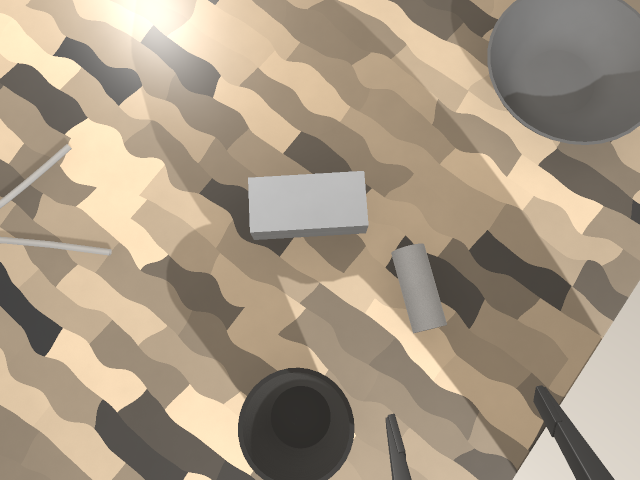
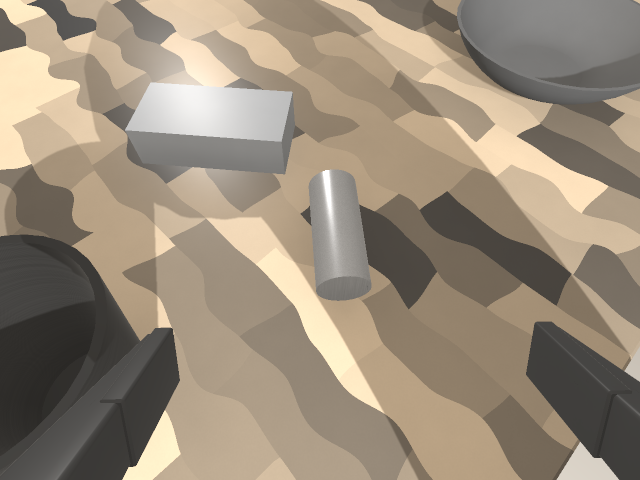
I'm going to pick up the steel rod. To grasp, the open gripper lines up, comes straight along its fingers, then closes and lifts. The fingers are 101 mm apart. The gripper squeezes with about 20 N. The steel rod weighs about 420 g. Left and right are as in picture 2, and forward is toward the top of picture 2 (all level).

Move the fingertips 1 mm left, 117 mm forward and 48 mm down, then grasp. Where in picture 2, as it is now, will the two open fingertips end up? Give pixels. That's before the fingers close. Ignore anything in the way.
[244, 167] and [428, 164]

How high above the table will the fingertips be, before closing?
52 mm

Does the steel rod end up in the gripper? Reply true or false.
false
